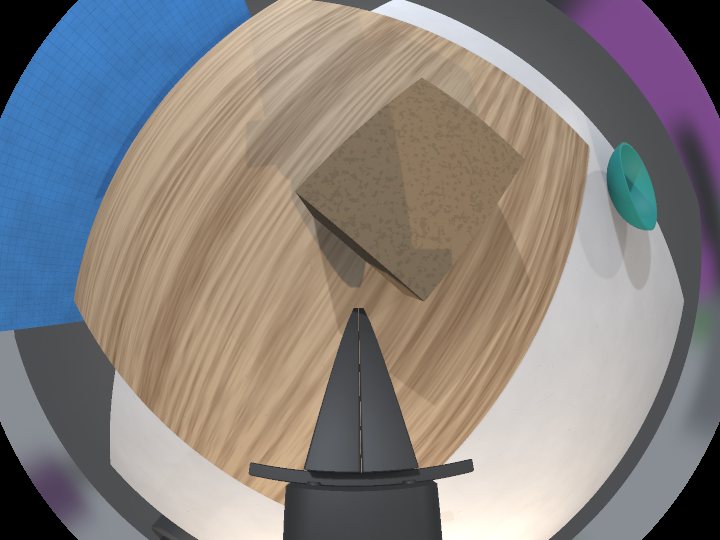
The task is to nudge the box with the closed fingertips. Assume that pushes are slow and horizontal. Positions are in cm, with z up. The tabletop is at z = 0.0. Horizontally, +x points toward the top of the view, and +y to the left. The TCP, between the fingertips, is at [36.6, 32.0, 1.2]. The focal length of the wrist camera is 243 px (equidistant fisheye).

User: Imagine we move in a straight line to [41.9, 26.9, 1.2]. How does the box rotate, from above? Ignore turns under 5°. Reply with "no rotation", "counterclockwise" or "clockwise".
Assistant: counterclockwise
